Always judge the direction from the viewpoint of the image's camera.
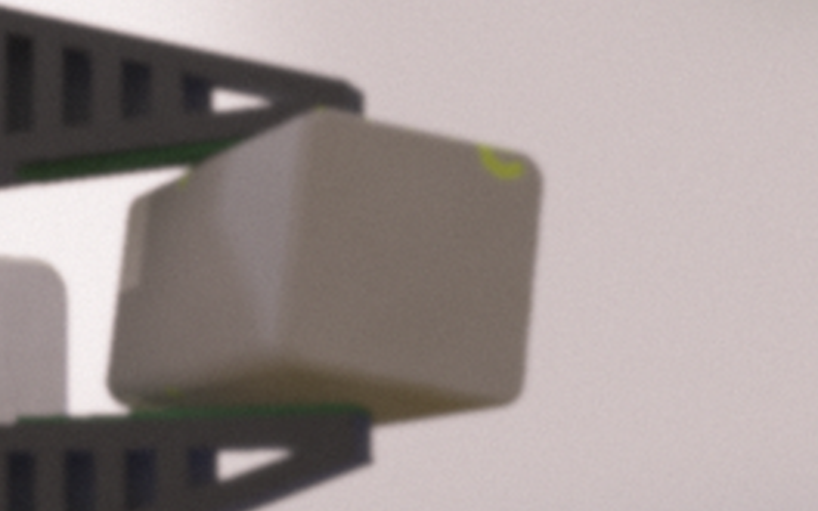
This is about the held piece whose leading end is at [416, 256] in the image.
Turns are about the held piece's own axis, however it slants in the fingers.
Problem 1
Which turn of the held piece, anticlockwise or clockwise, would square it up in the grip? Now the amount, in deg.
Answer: Anticlockwise, 9 degrees

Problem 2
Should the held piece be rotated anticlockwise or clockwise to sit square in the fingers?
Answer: Anticlockwise
